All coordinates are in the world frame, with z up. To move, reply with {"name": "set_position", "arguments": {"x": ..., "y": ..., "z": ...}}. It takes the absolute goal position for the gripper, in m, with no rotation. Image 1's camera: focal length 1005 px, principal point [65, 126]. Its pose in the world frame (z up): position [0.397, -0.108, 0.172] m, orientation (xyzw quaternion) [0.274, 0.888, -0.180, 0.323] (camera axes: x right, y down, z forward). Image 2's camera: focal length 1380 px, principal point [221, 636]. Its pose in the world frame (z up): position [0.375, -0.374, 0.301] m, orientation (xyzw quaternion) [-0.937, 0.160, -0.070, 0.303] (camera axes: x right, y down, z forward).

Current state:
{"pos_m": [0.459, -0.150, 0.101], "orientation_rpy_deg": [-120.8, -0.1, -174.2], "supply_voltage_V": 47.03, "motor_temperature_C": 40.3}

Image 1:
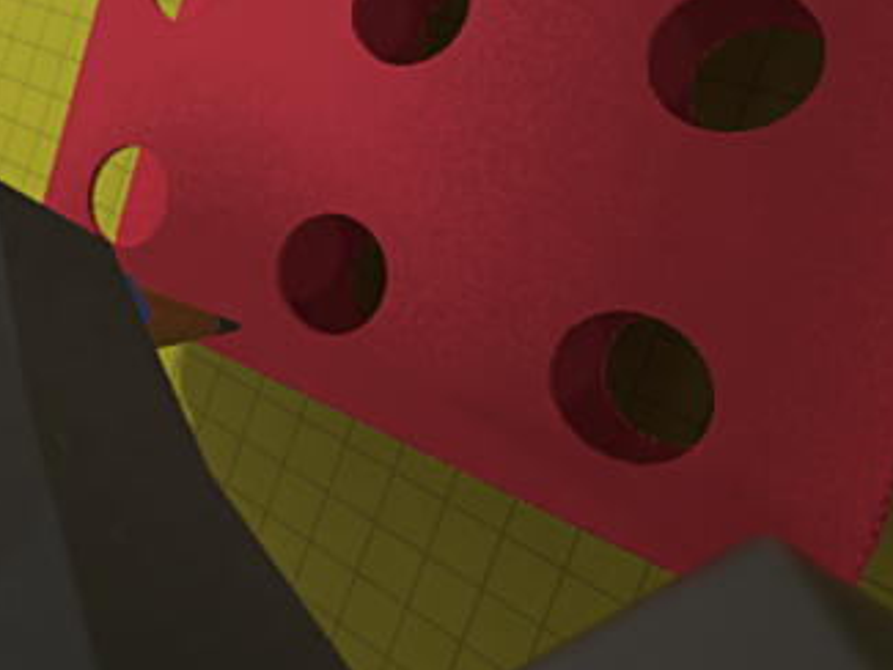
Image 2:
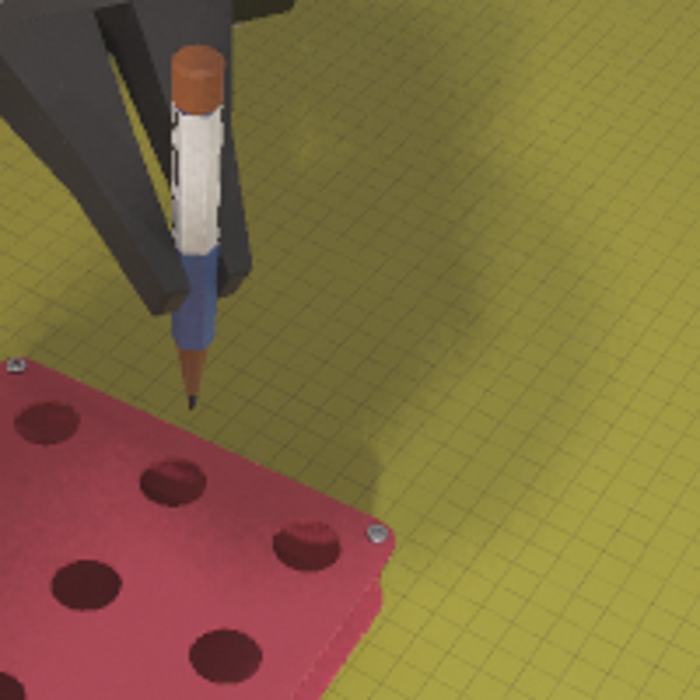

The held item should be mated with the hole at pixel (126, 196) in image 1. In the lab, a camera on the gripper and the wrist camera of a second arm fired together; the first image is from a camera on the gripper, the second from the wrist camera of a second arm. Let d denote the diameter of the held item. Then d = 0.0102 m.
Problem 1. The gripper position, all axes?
[0.459, -0.150, 0.101]
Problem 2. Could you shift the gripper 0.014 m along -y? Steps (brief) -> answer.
Now at [0.459, -0.150, 0.101]
Move by [0.000, -0.014, 0.000]
x: 0.459 + 0.000 = 0.459
y: -0.150 - 0.014 = -0.164
z: 0.101 + 0.000 = 0.101
=> {"name": "set_position", "arguments": {"x": 0.459, "y": -0.164, "z": 0.101}}
